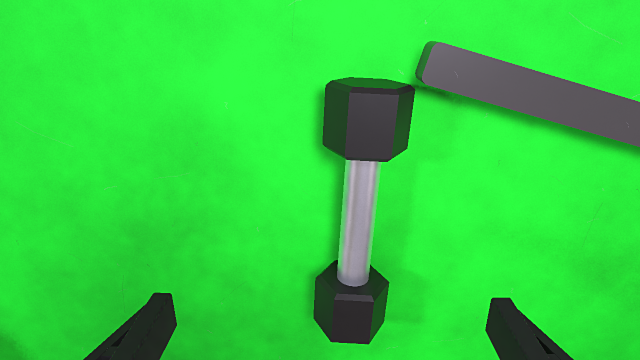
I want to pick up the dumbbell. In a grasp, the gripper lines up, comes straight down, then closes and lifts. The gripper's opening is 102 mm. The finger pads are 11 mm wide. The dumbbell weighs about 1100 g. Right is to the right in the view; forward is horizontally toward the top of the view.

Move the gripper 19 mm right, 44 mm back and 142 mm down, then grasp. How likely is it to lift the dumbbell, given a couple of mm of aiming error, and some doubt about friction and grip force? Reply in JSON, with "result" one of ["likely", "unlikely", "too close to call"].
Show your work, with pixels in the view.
Open fingertips: (283, 224) and (430, 226)
Their height above the table: 32 mm
Way in: clear.
The fingers overlap it by 5 mm from their tips.
They meet a corner or a slope.
That's too steep for friction to hold.
Answer: {"result": "unlikely"}

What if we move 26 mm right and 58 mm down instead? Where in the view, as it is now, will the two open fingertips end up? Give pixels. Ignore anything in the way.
(276, 226) and (499, 228)
